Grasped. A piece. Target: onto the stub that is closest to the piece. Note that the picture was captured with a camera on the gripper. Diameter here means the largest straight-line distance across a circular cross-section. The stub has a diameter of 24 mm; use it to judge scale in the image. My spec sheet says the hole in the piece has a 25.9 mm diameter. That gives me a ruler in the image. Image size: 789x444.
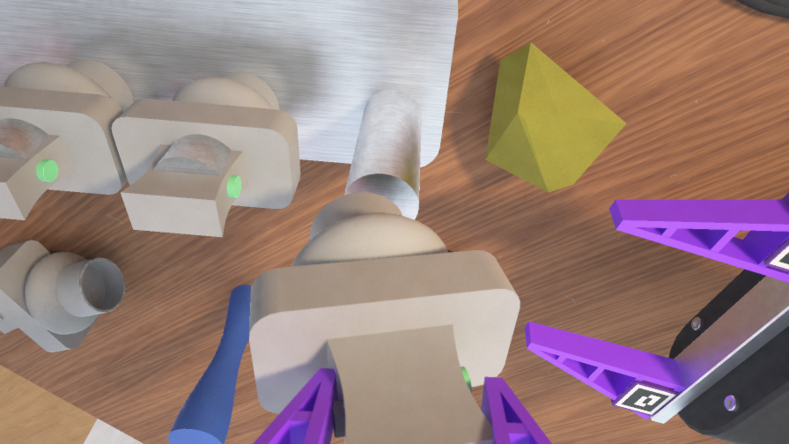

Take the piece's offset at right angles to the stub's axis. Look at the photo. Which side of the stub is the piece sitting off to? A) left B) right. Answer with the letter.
A
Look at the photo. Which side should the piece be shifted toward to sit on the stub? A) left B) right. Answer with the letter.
B
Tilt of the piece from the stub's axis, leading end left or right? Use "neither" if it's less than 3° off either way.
Left
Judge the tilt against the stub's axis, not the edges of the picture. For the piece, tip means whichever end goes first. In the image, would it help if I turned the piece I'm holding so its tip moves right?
Yes
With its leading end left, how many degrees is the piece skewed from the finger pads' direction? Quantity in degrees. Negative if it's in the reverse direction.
15
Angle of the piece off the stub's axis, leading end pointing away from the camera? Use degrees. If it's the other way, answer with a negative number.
6
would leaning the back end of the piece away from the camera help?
yes
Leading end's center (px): (358, 233)
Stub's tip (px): (380, 205)
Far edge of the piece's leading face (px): (354, 270)
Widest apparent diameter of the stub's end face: 76 px
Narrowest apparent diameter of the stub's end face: 60 px
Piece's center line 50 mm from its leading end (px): (393, 367)
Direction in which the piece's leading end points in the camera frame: [-0.21, -0.56, 0.80]
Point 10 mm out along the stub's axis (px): (378, 225)
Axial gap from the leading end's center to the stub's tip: 14.1 mm
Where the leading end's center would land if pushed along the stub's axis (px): (363, 204)
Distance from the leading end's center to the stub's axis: 5.6 mm
